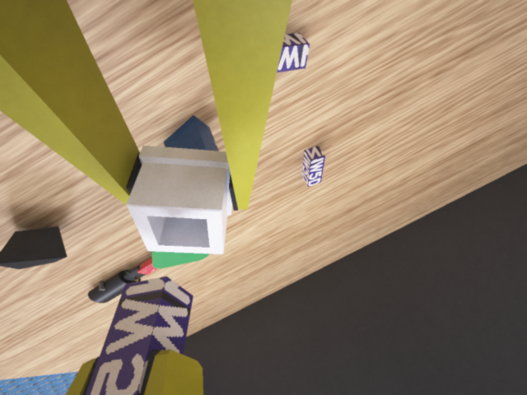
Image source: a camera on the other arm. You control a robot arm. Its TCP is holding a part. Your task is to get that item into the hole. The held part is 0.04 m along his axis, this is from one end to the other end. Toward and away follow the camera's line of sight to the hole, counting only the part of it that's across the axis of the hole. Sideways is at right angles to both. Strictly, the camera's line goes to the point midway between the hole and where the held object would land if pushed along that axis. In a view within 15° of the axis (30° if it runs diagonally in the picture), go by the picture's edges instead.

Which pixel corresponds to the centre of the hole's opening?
[180, 233]
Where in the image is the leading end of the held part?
[160, 289]
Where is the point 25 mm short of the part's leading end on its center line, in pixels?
[135, 385]
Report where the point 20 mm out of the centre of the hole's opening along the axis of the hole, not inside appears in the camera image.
[167, 291]
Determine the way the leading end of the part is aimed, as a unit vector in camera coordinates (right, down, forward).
[-0.01, -0.74, 0.67]
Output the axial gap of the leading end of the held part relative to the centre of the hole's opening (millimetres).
17.7 mm
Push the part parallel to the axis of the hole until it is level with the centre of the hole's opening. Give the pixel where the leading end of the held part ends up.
[172, 240]
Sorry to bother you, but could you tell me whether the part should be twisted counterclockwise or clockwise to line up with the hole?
Clockwise
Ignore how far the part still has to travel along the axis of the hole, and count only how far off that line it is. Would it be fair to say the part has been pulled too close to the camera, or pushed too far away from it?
pushed
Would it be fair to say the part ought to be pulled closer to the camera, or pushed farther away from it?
pulled
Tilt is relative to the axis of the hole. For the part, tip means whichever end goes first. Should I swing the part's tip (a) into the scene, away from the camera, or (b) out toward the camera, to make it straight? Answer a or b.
b
